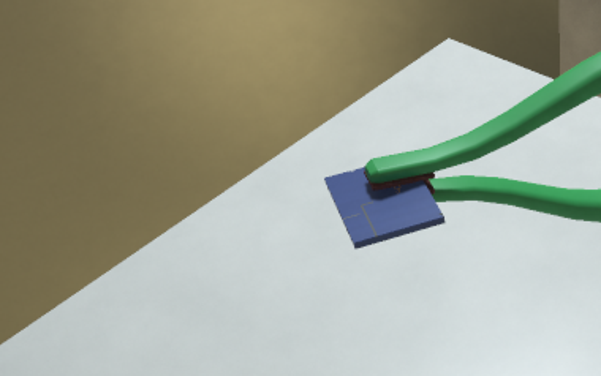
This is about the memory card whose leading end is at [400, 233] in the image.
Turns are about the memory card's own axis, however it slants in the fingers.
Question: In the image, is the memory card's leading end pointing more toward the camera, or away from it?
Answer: Toward
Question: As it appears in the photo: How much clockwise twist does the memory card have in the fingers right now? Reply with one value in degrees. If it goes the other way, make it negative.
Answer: -6.7
